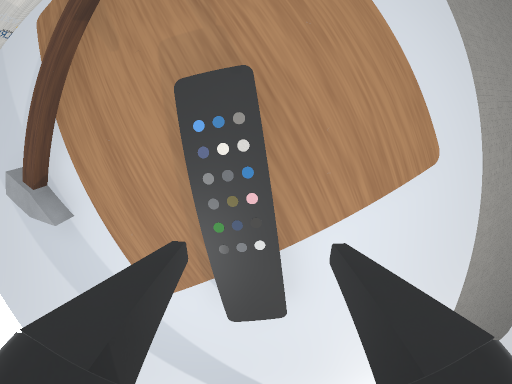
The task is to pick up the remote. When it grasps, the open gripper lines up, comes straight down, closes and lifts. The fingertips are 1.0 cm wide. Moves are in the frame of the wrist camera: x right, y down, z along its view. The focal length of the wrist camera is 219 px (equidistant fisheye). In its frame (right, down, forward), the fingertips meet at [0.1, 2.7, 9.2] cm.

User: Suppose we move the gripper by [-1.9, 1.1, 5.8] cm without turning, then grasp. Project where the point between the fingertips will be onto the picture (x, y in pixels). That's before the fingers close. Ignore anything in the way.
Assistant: [230, 245]

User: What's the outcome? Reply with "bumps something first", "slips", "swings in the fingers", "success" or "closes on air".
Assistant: bumps something first
